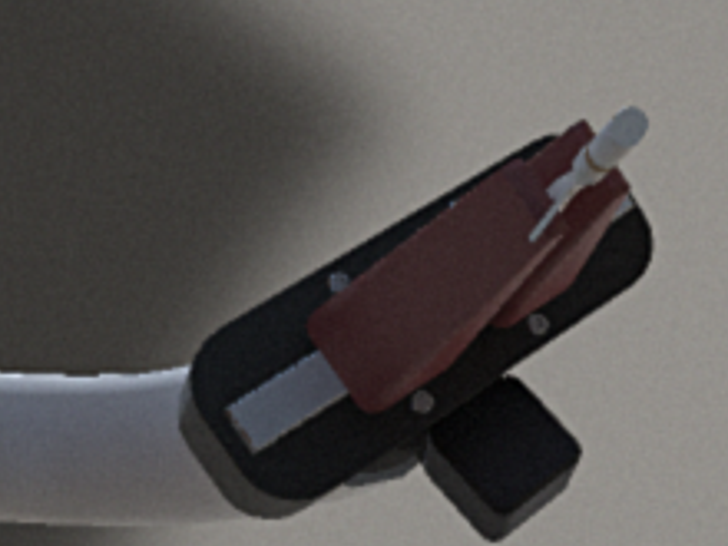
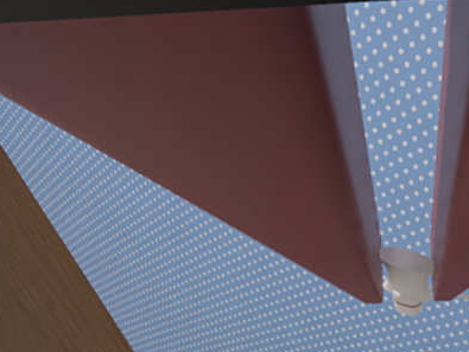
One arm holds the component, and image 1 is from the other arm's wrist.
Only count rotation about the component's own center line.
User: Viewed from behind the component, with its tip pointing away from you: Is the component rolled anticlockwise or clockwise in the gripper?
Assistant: Clockwise
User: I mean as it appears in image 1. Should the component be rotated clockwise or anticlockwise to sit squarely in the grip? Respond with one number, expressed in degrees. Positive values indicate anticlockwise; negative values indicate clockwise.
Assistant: -18
